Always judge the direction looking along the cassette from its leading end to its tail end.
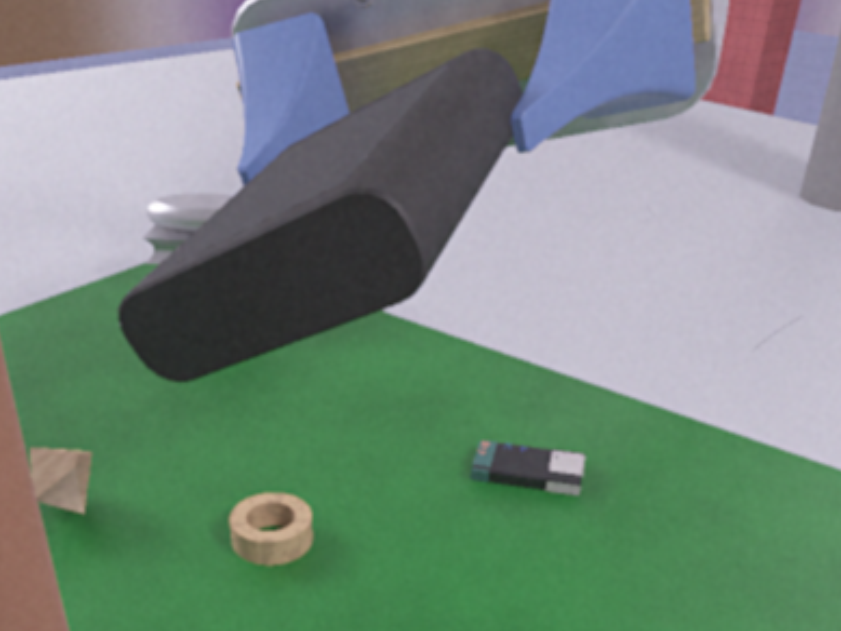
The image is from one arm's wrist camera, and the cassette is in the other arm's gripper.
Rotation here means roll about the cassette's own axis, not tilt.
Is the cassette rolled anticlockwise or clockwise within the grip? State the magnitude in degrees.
anticlockwise, 14°
